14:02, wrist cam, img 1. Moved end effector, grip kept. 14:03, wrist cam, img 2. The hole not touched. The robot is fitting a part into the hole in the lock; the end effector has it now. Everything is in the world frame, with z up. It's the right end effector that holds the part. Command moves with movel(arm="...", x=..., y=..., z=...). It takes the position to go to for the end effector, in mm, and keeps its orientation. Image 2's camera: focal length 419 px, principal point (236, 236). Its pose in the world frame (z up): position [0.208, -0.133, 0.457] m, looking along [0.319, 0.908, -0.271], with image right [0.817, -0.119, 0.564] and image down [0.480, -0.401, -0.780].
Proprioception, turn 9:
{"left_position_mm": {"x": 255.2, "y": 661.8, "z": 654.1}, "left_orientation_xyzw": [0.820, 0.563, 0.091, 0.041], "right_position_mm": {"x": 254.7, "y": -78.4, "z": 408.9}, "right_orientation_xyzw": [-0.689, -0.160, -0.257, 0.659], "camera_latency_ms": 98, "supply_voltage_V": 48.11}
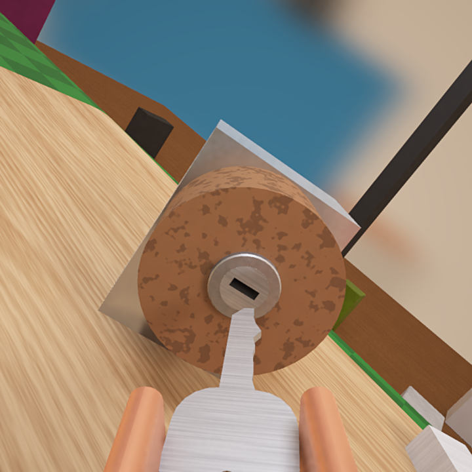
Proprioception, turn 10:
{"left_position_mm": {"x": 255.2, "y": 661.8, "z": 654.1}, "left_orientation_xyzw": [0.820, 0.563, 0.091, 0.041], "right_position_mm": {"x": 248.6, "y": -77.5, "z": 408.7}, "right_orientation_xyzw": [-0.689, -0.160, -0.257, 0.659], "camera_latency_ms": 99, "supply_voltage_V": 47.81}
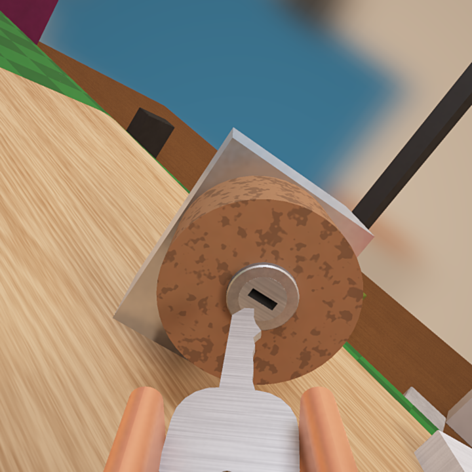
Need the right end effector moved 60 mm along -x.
movel(arm="right", x=188.6, y=-77.5, z=408.7)
